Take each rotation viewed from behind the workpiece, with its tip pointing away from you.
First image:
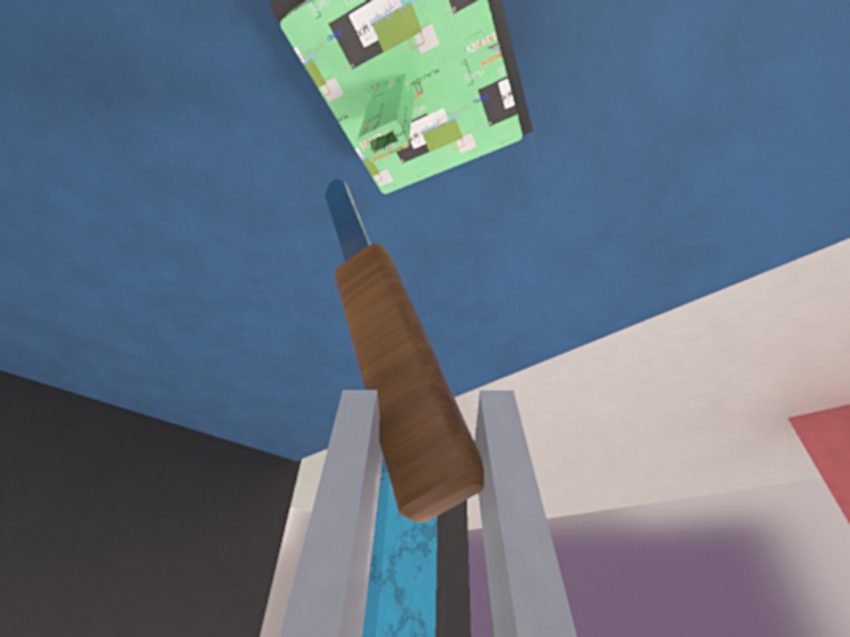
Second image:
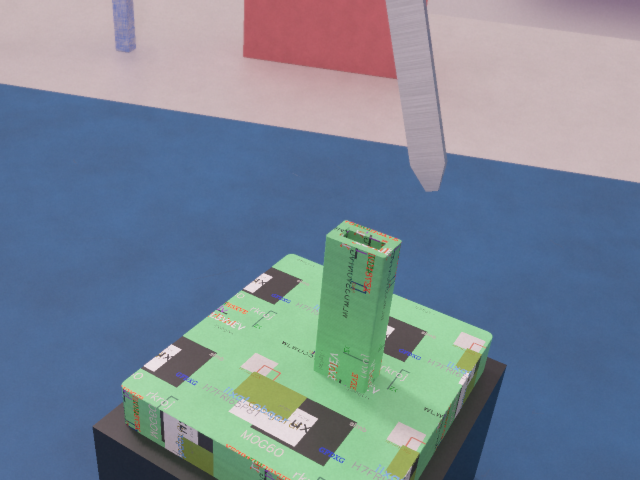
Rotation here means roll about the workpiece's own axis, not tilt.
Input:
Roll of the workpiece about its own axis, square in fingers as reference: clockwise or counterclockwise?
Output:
counterclockwise
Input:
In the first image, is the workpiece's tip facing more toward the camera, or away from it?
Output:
away
